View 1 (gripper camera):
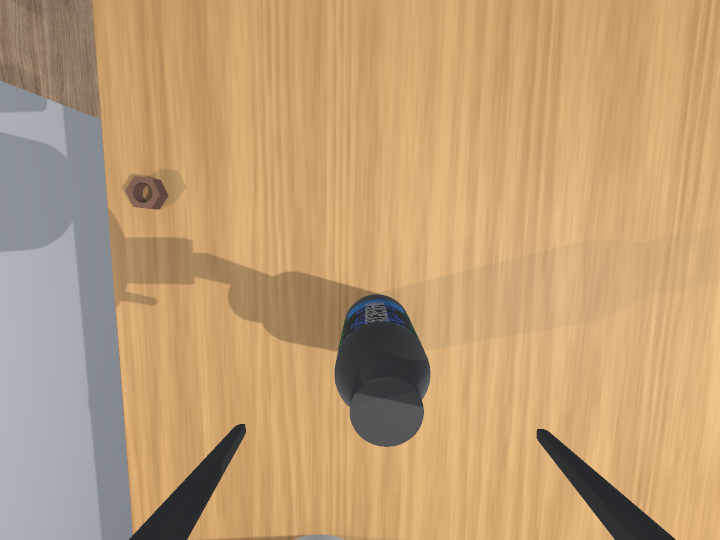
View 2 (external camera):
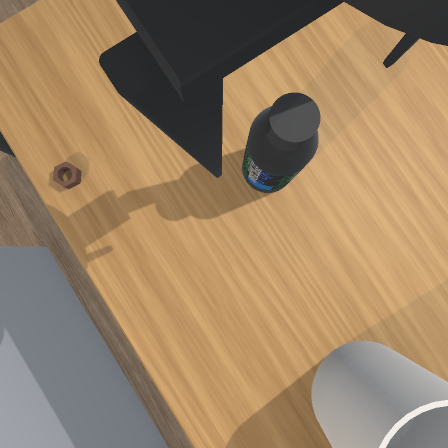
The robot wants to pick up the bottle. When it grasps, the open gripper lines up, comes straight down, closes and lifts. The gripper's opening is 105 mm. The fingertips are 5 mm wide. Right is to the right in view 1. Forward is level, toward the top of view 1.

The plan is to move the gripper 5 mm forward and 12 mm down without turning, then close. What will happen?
It's held firmly, and lifts cleanly.

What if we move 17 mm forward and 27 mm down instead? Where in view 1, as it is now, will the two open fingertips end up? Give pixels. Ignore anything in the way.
(264, 355) and (509, 359)

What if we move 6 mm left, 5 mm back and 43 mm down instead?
(263, 387) and (481, 391)

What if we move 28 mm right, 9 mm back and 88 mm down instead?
(339, 360) and (512, 363)

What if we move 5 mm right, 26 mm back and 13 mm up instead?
(250, 523) and (563, 529)
